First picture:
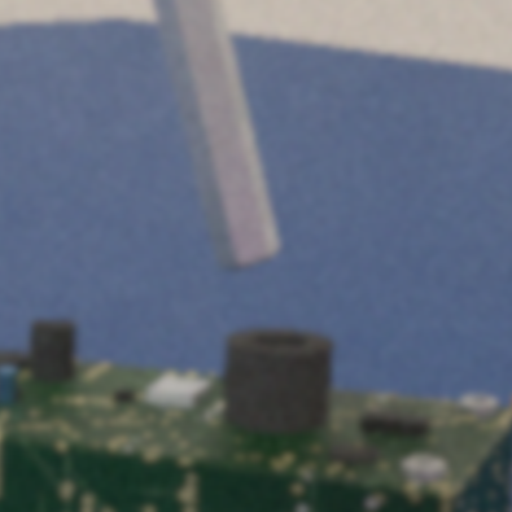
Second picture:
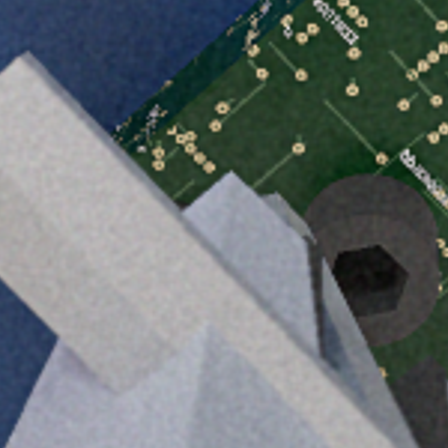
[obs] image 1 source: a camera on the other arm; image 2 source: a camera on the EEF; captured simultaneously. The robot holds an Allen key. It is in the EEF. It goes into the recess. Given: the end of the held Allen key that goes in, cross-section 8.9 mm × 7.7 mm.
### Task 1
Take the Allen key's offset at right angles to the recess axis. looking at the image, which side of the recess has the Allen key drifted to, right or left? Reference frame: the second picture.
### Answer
left

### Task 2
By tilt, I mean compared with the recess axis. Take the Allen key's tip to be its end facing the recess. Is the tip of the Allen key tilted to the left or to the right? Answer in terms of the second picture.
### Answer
The tip is tilted to the left.

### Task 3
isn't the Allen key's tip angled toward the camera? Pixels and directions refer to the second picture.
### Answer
no

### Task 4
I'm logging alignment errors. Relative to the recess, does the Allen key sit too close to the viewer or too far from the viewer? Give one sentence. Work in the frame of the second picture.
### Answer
It sits too close to the viewer.
